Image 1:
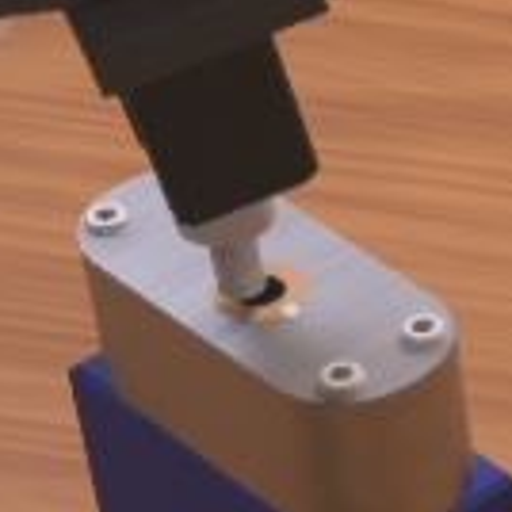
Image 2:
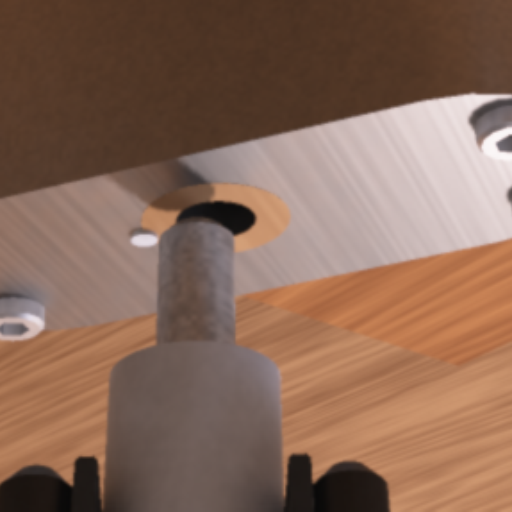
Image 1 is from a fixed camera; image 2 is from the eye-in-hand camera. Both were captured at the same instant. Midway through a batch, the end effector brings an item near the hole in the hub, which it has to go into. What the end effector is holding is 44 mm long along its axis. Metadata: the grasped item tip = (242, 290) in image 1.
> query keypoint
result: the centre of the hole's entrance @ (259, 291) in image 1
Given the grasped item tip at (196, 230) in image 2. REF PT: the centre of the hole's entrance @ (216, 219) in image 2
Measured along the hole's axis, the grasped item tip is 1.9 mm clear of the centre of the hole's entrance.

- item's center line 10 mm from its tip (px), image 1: (228, 221)
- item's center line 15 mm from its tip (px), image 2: (194, 438)
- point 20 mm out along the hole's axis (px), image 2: (223, 499)
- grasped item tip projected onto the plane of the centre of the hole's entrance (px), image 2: (196, 206)
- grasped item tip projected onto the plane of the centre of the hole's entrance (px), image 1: (245, 303)

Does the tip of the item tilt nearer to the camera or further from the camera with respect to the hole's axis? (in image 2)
further

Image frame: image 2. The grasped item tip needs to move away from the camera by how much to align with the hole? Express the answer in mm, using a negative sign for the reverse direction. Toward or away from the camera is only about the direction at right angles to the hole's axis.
2

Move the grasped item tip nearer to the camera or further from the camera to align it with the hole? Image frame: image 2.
further

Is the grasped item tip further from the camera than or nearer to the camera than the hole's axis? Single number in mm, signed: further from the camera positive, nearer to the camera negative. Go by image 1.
-2

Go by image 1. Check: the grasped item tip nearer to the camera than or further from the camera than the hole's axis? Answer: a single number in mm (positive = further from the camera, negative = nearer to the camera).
-2

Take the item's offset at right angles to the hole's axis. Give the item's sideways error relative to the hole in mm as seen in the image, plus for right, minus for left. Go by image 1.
-2 mm
